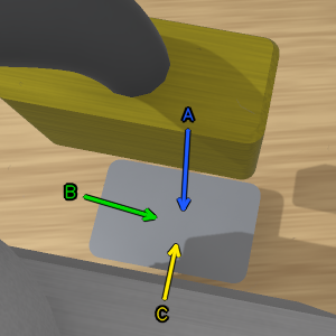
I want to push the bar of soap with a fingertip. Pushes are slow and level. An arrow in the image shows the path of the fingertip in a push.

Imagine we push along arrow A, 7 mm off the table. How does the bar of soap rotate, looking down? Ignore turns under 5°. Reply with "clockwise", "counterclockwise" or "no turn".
no turn
